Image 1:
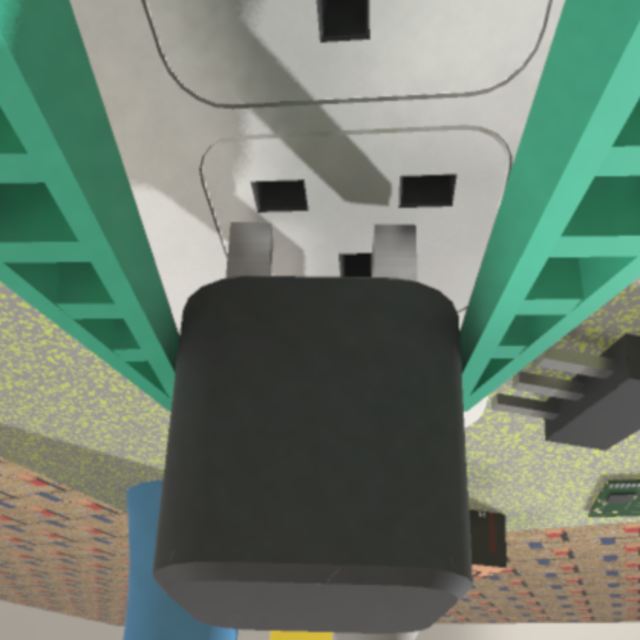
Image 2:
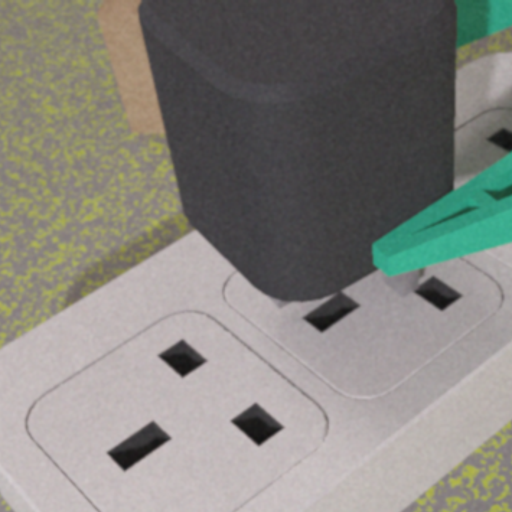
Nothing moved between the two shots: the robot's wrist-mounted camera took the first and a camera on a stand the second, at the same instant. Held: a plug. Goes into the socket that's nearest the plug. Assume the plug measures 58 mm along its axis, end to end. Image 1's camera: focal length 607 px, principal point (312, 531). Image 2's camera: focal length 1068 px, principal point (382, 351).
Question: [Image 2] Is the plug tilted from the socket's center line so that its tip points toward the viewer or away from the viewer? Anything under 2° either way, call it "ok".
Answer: ok
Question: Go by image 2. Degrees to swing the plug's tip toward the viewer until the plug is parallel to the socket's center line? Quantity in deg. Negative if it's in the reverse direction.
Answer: +1
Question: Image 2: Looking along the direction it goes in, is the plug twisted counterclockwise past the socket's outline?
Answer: No.
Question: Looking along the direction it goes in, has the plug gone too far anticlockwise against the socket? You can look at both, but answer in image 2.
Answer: No
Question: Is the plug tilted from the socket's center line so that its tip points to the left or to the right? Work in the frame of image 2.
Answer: Left
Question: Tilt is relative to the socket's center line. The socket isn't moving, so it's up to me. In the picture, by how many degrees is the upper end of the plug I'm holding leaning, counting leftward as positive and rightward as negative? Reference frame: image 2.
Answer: -2°
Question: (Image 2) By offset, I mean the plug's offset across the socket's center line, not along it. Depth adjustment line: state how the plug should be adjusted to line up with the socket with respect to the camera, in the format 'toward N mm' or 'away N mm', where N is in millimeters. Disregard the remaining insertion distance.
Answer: toward 2 mm
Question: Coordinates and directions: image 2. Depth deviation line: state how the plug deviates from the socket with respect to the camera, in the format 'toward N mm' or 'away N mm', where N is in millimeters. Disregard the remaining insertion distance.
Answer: away 2 mm
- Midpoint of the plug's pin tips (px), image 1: (322, 274)
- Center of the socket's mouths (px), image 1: (354, 241)
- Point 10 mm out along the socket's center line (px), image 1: (352, 292)
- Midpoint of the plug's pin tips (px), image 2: (324, 276)
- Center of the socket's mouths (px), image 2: (361, 291)
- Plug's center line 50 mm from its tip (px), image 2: (299, 45)
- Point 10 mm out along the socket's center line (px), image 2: (356, 252)
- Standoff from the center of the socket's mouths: 3 mm
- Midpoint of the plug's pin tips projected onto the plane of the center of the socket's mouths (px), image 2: (326, 288)
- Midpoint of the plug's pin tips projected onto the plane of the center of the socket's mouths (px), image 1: (323, 259)
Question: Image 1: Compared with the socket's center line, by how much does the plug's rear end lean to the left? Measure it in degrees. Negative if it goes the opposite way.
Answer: -2
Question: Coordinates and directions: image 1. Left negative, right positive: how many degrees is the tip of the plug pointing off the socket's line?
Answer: -2°
